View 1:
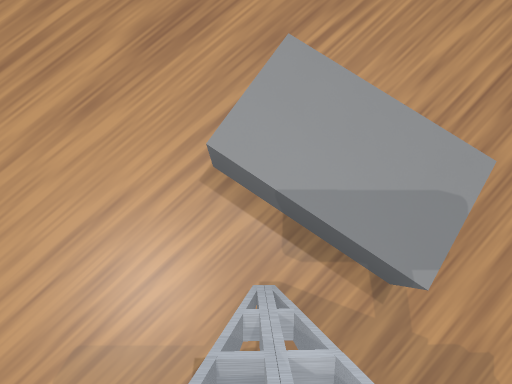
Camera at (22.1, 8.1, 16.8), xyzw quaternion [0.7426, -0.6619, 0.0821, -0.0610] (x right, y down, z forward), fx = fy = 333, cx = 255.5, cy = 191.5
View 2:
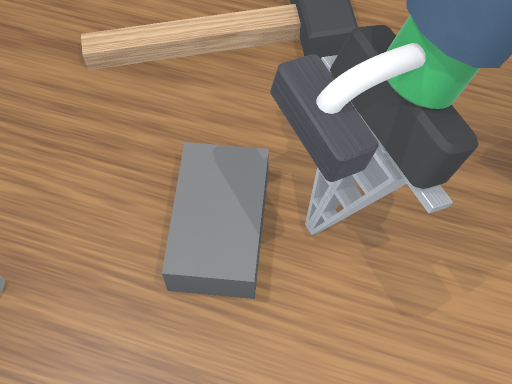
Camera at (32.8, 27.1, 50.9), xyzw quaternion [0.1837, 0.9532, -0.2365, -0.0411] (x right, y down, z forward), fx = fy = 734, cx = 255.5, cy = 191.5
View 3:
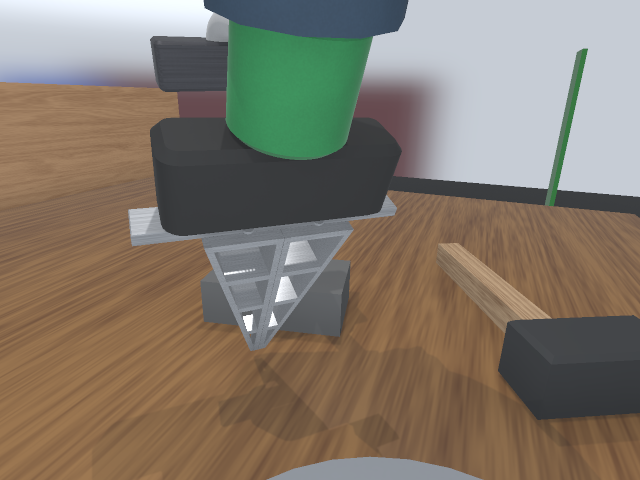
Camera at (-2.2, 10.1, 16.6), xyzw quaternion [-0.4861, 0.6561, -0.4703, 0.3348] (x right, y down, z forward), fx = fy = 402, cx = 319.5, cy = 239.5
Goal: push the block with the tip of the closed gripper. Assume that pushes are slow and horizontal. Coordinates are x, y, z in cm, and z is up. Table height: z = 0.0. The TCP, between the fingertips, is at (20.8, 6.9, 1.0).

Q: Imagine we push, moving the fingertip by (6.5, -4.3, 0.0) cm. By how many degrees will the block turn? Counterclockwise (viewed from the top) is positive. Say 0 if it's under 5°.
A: 28
